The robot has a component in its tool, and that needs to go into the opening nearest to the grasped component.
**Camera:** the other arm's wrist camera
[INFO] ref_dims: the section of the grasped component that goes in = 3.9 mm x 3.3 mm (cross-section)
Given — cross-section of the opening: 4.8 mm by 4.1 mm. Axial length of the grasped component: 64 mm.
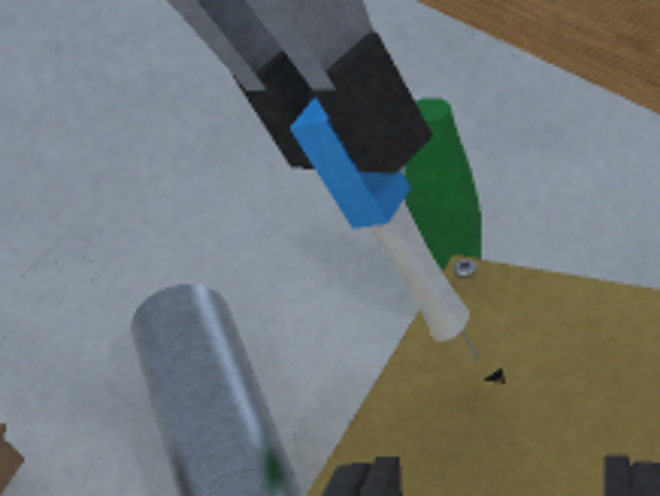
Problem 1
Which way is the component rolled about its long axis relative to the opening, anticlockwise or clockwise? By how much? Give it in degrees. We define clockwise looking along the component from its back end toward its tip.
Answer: Hard to tell from this view: probably between 48 degrees clockwise and 8 degrees anticlockwise. I'd look again from closer, or from another side.

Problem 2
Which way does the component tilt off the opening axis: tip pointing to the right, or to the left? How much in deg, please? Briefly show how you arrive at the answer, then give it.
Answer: Tip at [473, 361]
50 mm back along its center line: [359, 171]
If it were straight, that would be at [446, 164]
The difference has a component of 87.8 px to the left
At about 5.52 px/mm, that's 87.8 / 5.52 = 15.9 mm
Its back end leans asin(15.9 / 50) = 19° that way, so its tip points to the right
Final answer: Right, 19 degrees

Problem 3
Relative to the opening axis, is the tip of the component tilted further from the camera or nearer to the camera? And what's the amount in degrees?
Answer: Nearer, 7 degrees

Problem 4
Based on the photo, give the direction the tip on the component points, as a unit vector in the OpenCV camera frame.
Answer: [0.36, 0.73, 0.58]

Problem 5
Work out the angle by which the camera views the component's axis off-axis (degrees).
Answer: 55 degrees

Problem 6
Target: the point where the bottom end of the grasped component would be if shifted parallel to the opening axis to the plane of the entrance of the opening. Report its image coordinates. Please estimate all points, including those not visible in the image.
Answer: [476, 376]
